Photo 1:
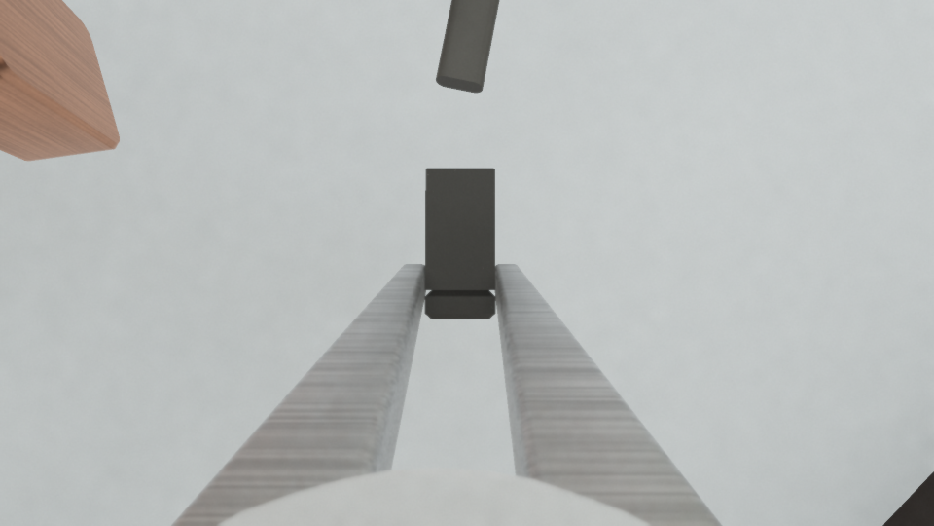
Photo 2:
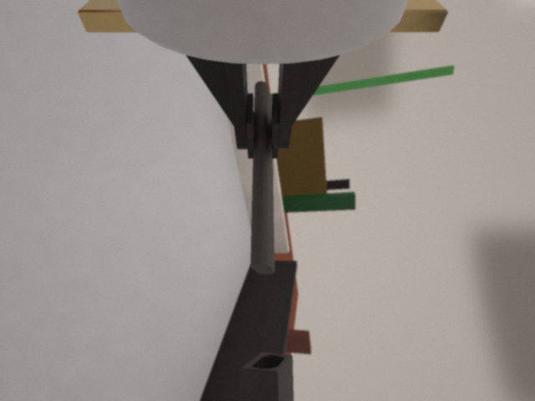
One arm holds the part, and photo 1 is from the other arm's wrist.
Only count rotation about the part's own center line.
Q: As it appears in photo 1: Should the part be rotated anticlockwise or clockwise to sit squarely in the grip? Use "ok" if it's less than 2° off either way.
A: Clockwise
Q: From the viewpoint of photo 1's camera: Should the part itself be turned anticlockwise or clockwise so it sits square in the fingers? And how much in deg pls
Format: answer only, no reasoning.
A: Clockwise, 15°
